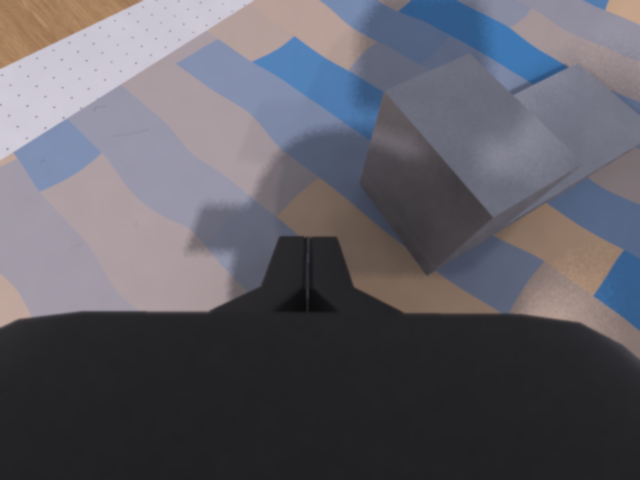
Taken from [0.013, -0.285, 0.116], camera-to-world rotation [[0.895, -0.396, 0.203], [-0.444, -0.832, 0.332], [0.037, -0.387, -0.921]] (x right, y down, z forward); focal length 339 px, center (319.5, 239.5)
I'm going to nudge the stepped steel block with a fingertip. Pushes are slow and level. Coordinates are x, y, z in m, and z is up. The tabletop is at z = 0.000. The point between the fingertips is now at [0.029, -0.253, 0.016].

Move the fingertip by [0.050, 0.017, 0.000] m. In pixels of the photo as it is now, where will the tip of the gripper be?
[412, 163]

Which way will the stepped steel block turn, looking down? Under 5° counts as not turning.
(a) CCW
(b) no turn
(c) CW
c

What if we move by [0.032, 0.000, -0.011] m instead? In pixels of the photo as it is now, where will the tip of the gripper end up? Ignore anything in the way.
[388, 234]
